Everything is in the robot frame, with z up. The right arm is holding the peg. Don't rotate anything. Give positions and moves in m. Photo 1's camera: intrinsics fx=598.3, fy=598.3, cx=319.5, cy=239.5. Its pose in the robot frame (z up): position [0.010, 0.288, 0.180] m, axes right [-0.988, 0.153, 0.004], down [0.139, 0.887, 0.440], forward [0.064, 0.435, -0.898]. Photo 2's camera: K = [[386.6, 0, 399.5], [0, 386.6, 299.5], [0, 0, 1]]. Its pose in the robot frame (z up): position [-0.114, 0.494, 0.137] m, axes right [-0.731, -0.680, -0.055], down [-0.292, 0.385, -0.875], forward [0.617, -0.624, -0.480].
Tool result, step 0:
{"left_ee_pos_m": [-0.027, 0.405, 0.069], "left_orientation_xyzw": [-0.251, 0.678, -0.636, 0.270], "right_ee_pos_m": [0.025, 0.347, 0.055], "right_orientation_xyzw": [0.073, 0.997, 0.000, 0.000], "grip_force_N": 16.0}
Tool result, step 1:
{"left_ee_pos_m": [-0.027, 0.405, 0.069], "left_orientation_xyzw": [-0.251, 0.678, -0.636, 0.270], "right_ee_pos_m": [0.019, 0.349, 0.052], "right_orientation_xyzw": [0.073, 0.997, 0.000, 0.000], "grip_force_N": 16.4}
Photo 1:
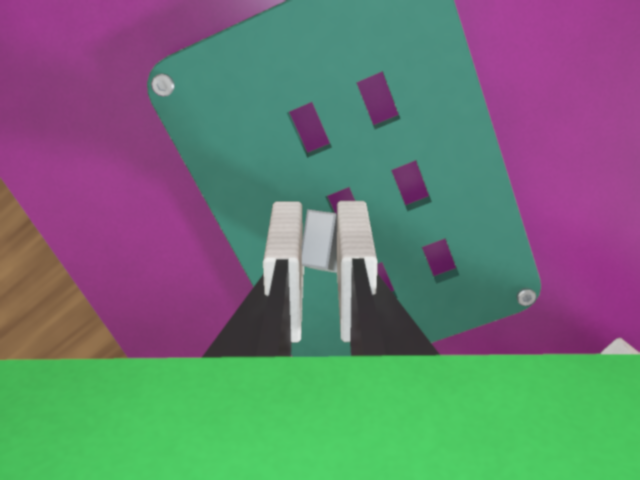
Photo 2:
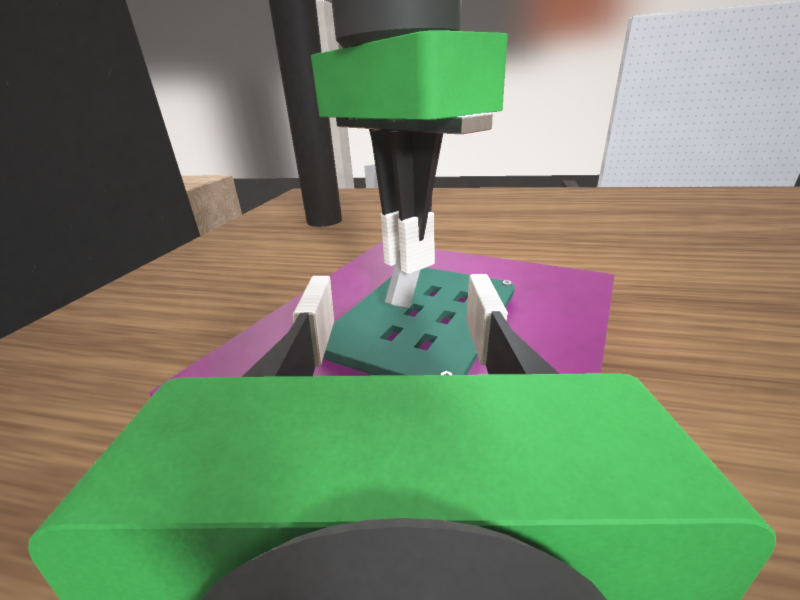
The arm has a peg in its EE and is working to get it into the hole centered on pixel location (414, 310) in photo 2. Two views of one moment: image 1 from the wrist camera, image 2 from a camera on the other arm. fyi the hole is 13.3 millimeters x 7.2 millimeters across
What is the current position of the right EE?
[0.019, 0.349, 0.052]

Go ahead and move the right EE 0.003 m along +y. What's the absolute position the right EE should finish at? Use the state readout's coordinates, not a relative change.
[0.019, 0.352, 0.052]

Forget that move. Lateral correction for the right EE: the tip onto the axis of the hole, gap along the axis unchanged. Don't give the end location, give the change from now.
[-0.005, -0.008, 0.000]
